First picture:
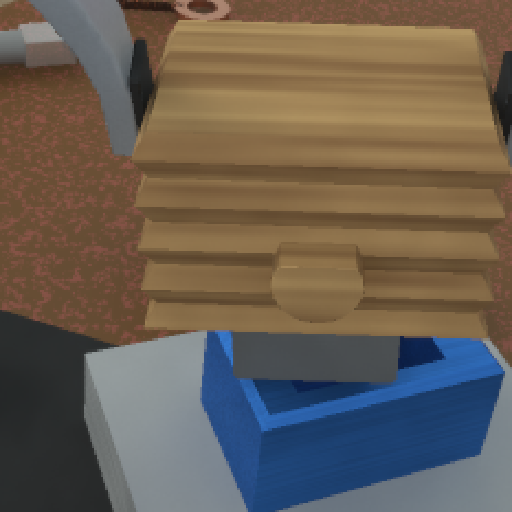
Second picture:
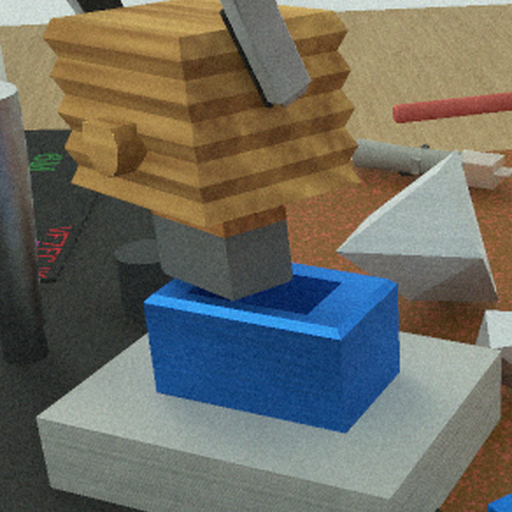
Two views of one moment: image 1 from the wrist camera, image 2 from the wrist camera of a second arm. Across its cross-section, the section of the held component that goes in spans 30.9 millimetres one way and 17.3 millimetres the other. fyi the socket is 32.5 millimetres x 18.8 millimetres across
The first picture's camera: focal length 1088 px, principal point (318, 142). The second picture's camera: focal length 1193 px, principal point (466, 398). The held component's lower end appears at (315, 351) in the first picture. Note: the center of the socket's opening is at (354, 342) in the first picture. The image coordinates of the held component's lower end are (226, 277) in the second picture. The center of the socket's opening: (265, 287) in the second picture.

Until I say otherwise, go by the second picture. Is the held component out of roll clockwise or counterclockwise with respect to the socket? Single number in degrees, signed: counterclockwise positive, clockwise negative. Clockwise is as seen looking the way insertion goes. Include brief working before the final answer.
Across its tip, its midline runs from (198, 287) to (254, 268)
Matched to the socket, that would run from (208, 289) to (244, 266)
So it's rolled about 24° clockwise
=> -24
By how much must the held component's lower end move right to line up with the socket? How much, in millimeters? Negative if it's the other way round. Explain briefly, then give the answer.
Tip at (226, 277), socket at (265, 287)
Gap along the axis ≈ 1.8 mm
Pushed straight in, it lands at (227, 284)
Its miss has a component of 36.9 px left
Scale that way ≈ 4.17 px/mm
Offset = 36.9 / 4.17 = 8.8 mm
=> 8.8
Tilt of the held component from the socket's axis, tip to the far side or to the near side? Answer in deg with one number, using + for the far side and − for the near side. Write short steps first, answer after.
If it were straight, the held component would be seen about 66° from end-on
It's seen about 71° from end-on
Its upper end leans 71 - 66 = 5° to the far side, so its tip points to the near side
=> -5
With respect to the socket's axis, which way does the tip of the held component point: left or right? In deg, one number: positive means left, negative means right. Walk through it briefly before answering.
Tip at (226, 277)
50 mm back along its center line: (196, 67)
If it were straight, that would be at (204, 71)
The difference has a component of 7.9 px left
At about 4.56 px/mm, that's 7.9 / 4.56 = 1.7 mm
Its upper end leans asin(1.7 / 50) = 2° that way, so its tip points right
=> -2
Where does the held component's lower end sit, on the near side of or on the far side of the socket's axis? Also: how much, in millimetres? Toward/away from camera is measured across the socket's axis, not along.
Far side, 3.7 mm
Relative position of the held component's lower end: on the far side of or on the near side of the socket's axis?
Far side
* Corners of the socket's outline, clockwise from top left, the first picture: (262, 326), (404, 297), (446, 358), (297, 393)
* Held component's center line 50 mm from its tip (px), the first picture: (322, 134)
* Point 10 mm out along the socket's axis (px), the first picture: (361, 305)
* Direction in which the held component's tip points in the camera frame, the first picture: [-0.03, 0.85, 0.53]
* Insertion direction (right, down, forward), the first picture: [-0.12, 0.83, 0.55]
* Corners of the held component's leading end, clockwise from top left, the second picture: (165, 274), (221, 256), (290, 281), (233, 300)
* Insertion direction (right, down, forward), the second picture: [0.00, 0.86, 0.51]
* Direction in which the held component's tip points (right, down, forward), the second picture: [0.05, 0.90, 0.43]
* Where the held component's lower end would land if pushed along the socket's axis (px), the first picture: (314, 357)
